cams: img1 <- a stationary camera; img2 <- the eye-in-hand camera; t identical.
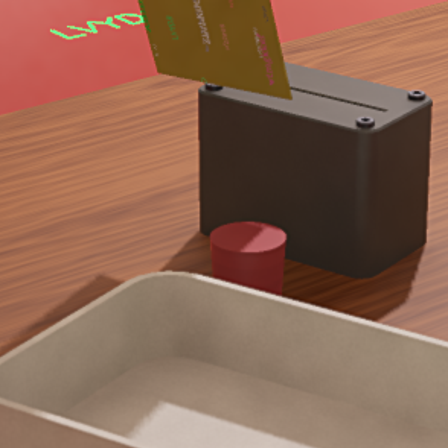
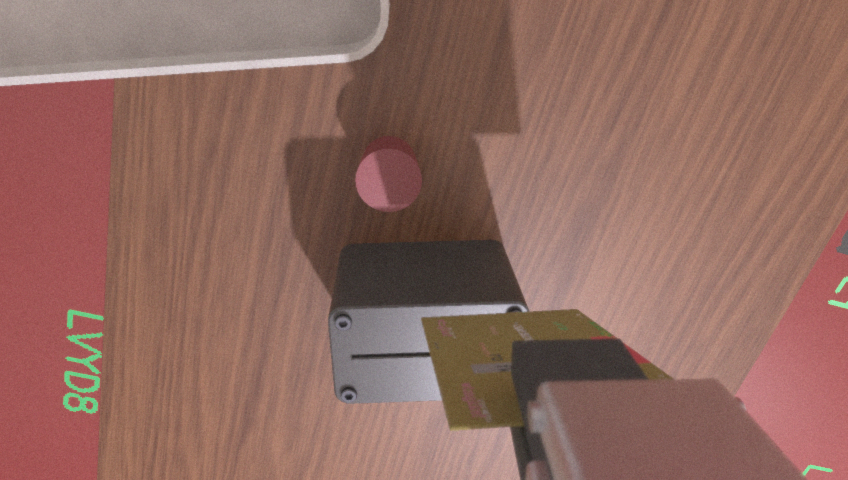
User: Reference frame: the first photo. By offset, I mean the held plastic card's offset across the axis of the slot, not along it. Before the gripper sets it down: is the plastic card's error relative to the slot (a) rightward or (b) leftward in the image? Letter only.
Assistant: b

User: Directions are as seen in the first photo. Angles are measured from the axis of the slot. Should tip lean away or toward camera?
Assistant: toward

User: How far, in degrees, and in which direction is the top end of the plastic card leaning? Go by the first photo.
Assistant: 11.4° to the left

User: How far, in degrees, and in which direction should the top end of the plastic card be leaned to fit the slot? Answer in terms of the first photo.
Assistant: 11.4° to the right

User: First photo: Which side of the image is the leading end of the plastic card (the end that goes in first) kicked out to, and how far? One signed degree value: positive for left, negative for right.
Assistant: -11.4°
